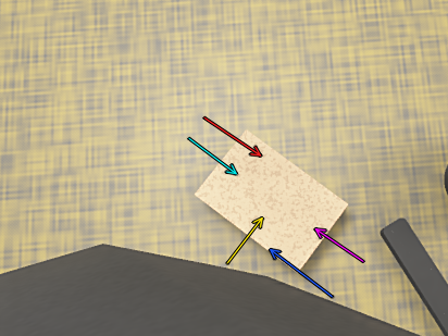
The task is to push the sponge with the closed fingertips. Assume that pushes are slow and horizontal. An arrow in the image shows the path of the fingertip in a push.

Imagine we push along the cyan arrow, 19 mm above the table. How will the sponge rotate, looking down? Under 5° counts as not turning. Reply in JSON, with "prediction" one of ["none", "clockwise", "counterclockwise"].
{"prediction": "none"}
